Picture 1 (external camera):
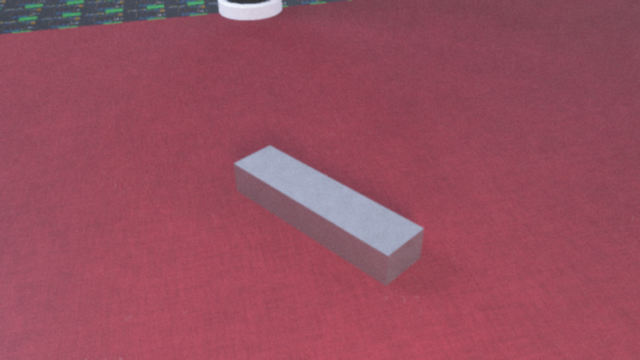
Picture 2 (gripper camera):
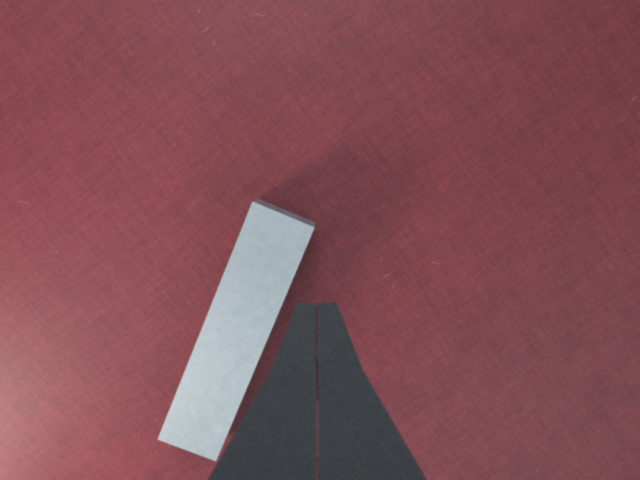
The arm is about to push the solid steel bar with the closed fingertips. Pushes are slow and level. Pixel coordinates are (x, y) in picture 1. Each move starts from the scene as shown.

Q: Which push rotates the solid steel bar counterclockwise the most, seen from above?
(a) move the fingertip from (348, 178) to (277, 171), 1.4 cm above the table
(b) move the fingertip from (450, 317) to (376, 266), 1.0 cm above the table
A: (a)

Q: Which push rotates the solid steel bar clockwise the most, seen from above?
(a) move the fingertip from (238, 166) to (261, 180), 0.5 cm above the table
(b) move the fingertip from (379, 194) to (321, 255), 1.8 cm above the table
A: (b)

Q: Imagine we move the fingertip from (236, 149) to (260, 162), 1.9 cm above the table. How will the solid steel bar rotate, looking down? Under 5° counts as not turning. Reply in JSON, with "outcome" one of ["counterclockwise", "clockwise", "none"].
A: {"outcome": "none"}

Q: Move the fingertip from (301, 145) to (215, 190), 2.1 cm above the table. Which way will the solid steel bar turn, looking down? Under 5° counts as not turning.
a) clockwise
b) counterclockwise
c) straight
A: b

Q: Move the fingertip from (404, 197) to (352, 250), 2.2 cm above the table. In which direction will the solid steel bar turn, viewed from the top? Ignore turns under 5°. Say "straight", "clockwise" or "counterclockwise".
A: clockwise

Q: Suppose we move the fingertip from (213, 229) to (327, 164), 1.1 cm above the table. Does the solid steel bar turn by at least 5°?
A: Yes.

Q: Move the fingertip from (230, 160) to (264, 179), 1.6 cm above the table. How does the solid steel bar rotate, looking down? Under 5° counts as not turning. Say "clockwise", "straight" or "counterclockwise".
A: straight

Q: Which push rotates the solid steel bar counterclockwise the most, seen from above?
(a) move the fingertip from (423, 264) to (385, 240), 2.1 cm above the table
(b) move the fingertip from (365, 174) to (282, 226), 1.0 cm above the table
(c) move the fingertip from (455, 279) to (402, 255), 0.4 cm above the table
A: (b)

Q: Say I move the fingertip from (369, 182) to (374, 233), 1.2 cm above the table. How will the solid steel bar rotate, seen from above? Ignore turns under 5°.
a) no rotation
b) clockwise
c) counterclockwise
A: b
